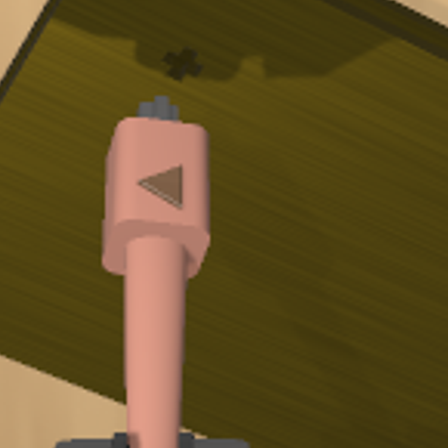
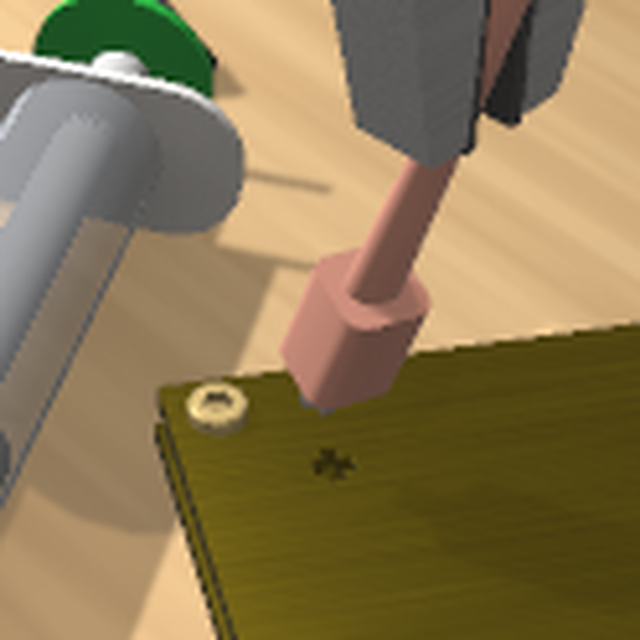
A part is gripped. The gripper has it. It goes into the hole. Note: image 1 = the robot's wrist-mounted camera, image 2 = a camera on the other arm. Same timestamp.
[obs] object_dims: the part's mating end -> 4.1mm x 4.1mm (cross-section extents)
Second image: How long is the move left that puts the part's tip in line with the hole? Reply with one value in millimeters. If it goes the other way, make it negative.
-2.3

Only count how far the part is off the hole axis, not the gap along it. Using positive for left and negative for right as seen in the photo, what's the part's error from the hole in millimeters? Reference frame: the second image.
+2.3 mm

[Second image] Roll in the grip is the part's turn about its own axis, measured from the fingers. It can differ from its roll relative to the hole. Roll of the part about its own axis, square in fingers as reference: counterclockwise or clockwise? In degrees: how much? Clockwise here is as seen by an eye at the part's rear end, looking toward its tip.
clockwise, 15°

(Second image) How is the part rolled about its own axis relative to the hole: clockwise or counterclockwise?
counterclockwise

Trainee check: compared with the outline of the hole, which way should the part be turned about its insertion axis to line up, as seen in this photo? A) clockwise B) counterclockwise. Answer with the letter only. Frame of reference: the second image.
A

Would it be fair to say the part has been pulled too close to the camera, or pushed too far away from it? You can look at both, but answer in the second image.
pulled

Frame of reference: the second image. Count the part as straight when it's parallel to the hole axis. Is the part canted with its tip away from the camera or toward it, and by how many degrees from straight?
Tip away from the camera, 7°

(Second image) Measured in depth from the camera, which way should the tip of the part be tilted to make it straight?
Toward the camera

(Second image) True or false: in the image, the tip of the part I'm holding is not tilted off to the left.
False

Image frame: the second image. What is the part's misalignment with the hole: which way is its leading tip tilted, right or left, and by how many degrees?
Left, 12 degrees
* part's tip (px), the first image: (158, 107)
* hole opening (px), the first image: (182, 64)
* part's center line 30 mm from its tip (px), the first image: (154, 350)
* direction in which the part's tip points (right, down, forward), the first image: [-0.05, -0.66, 0.75]
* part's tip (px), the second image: (319, 399)
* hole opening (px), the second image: (334, 464)
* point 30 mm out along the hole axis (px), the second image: (361, 248)
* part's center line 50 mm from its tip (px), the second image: (484, 52)
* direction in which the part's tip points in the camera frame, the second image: [-0.20, 0.58, 0.79]
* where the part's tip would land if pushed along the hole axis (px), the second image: (311, 467)
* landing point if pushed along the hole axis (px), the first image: (163, 55)
